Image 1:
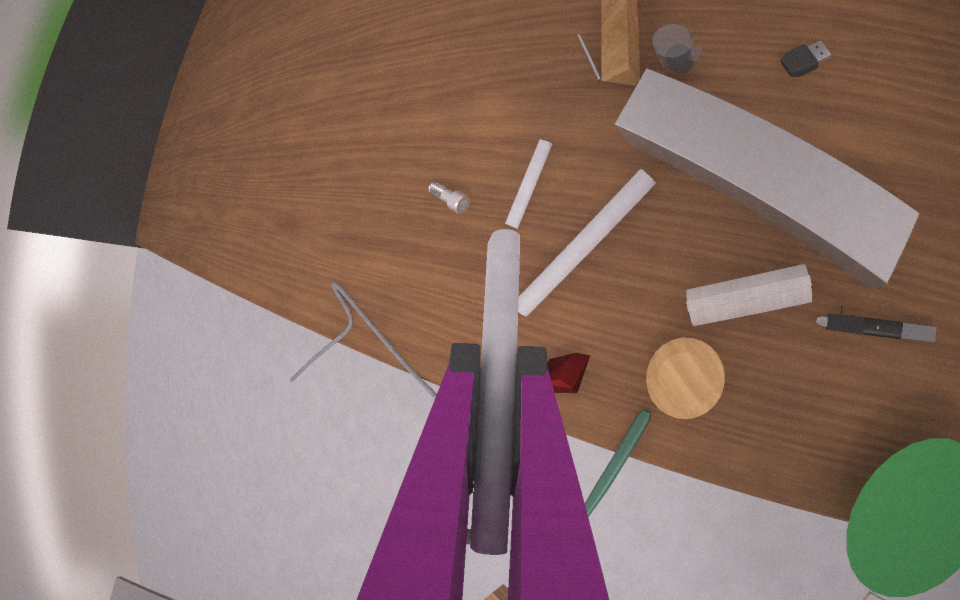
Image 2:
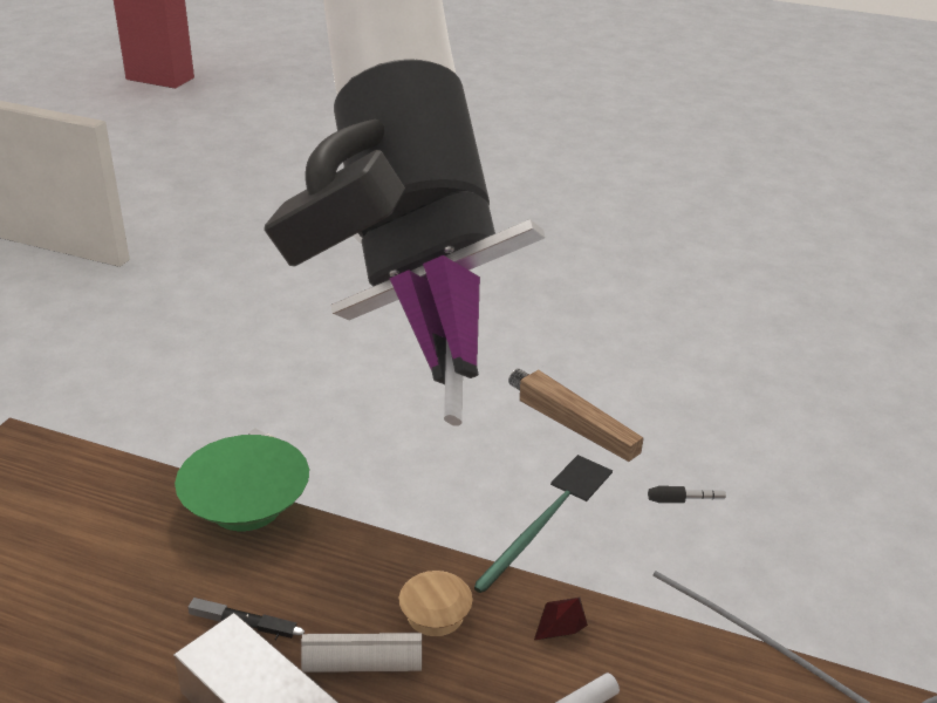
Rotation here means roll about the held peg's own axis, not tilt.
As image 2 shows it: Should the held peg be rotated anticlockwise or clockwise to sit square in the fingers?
clockwise
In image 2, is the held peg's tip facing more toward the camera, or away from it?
toward
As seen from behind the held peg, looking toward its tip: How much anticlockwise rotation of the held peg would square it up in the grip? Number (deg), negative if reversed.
14
